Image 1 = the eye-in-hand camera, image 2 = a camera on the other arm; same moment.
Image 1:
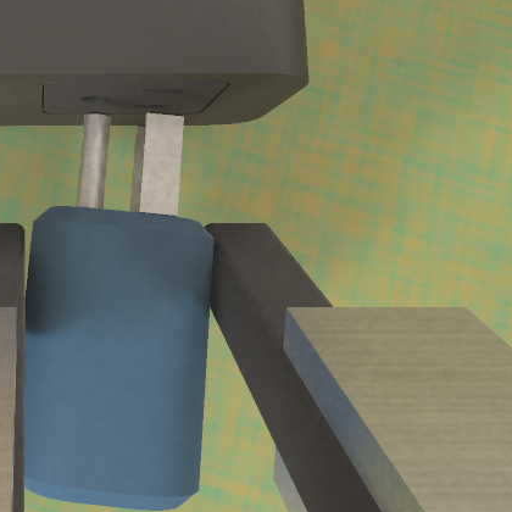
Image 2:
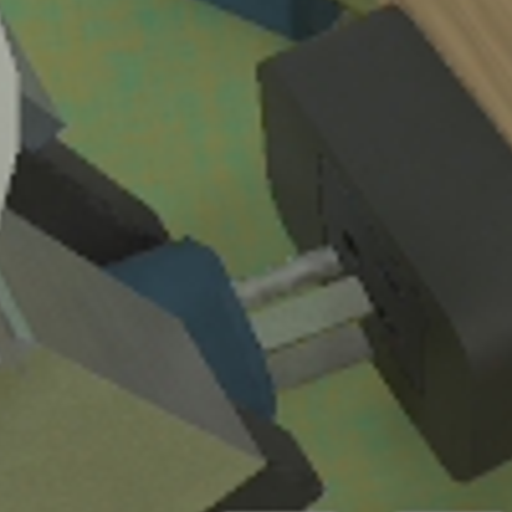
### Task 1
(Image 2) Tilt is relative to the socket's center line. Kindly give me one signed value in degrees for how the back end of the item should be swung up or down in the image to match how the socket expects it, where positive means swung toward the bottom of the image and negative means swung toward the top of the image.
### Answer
+5.3°
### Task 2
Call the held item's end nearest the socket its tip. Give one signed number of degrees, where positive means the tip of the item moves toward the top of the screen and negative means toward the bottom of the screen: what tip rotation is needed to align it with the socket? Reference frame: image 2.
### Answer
5.3
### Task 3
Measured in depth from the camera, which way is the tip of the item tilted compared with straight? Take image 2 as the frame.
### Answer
Toward the camera
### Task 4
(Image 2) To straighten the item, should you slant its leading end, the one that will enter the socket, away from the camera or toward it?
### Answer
away
